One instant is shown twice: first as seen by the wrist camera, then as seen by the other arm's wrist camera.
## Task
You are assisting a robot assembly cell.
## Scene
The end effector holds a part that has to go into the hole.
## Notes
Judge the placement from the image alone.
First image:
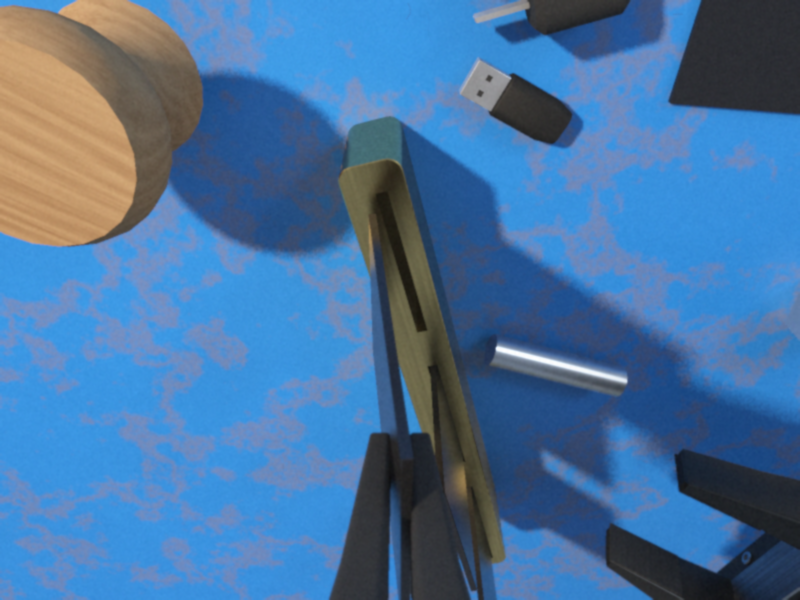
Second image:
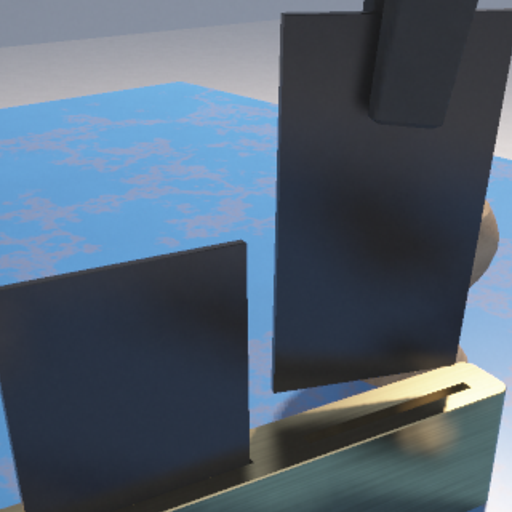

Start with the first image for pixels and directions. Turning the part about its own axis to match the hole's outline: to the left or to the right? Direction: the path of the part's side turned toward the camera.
Left
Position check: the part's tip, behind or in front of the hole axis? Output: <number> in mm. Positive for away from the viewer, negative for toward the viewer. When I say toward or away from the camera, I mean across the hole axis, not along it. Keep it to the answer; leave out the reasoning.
+4.4
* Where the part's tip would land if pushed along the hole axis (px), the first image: (374, 278)
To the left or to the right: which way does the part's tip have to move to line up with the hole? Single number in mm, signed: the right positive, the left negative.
+9.1
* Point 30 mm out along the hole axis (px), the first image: (403, 323)
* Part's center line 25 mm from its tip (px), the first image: (380, 336)
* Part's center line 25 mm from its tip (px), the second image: (374, 295)
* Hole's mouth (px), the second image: (391, 410)
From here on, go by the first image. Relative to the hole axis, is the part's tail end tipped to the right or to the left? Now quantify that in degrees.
6° right
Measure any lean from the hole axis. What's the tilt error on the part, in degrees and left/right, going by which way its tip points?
6° left
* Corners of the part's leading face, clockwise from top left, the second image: (271, 389), (451, 361), (454, 365), (273, 394)
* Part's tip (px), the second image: (365, 377)
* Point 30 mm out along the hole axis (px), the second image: (401, 306)
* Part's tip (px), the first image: (374, 287)
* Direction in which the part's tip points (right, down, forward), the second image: [-0.05, 0.81, 0.59]
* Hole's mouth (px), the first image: (403, 267)
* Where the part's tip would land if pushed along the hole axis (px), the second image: (364, 395)
